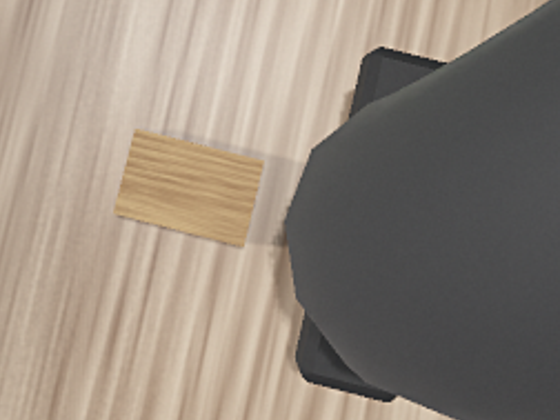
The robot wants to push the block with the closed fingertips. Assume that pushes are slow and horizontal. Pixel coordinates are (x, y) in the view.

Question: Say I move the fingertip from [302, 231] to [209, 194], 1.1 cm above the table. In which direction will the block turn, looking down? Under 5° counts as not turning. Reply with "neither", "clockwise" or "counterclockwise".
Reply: neither
